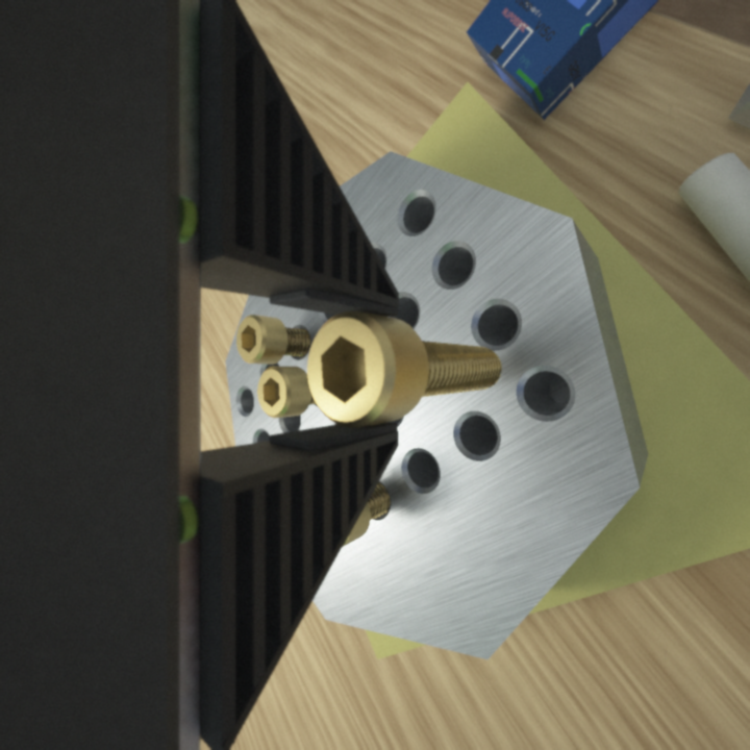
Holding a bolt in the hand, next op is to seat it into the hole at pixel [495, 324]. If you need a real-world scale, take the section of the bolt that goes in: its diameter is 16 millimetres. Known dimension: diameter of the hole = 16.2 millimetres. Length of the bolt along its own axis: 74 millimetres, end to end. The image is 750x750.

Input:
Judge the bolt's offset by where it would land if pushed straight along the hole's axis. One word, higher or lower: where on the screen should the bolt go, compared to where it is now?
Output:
higher
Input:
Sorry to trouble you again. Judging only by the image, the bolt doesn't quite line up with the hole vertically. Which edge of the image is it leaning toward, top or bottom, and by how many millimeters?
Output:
Bottom, 16.8 mm
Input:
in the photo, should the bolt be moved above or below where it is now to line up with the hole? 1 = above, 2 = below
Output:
1
